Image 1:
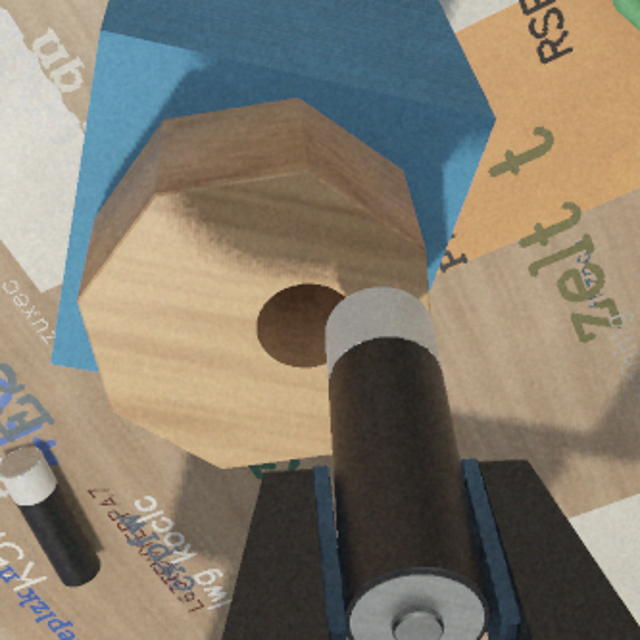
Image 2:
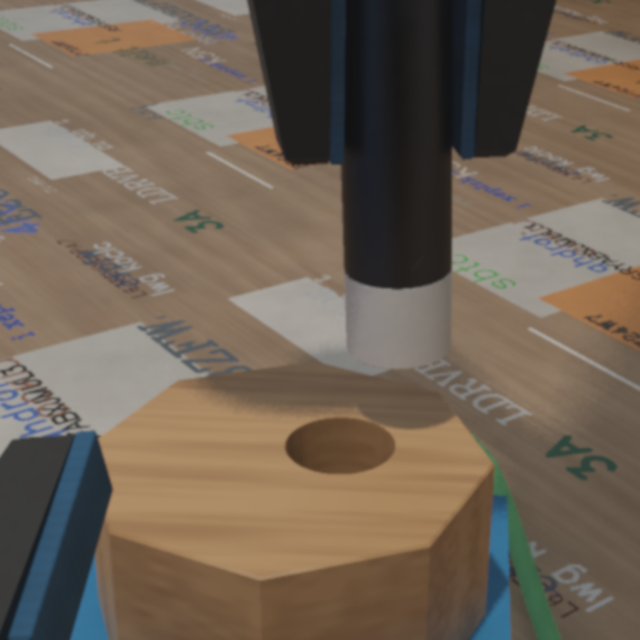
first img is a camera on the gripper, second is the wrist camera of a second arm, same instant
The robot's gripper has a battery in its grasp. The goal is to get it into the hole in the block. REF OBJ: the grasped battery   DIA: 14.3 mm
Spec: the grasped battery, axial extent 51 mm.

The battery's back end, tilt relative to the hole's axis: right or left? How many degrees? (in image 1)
left, 2 degrees
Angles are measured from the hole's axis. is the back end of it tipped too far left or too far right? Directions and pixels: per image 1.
left
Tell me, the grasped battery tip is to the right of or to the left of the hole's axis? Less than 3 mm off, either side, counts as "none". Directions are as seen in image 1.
right
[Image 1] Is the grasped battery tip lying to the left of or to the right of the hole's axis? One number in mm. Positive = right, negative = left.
9.8
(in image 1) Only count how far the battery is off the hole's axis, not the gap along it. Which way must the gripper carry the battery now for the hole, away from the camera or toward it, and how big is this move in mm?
Away from the camera, 5.0 mm.
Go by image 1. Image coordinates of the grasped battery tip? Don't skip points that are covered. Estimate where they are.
(378, 331)
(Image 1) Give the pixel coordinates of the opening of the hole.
(306, 326)
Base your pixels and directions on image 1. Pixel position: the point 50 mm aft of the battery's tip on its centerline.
(416, 621)
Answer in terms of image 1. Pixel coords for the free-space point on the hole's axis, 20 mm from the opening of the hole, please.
(315, 413)
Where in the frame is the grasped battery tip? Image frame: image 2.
(399, 346)
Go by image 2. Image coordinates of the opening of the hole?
(340, 445)
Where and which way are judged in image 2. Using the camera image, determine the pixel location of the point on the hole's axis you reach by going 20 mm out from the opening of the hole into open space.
(341, 309)
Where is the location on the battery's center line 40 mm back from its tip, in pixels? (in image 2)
(395, 58)
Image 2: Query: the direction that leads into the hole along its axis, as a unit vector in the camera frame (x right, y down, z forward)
[-0.06, 0.91, 0.42]
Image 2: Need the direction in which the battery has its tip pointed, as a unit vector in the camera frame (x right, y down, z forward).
[-0.02, 0.91, 0.42]
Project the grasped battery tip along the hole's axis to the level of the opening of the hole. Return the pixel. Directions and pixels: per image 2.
(397, 416)
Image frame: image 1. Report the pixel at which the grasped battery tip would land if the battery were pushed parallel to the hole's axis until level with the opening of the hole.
(370, 287)
